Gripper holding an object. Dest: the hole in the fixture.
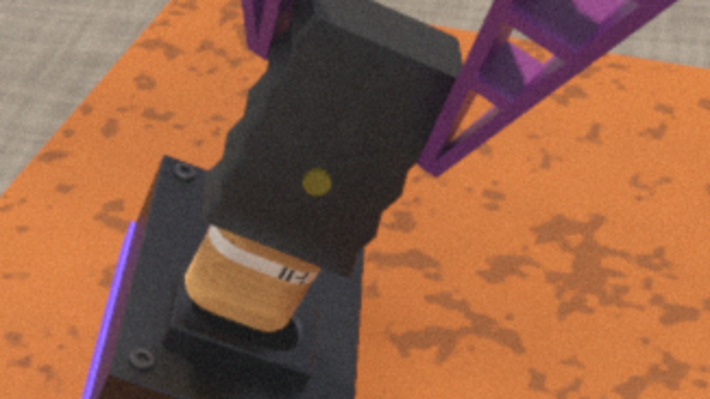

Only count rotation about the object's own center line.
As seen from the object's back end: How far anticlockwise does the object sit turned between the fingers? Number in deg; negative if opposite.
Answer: 26
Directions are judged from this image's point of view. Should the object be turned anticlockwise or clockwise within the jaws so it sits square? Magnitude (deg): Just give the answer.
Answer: 26 deg clockwise
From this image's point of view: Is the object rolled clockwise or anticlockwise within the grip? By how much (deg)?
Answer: 26 deg anticlockwise
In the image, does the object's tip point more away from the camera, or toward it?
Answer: Away
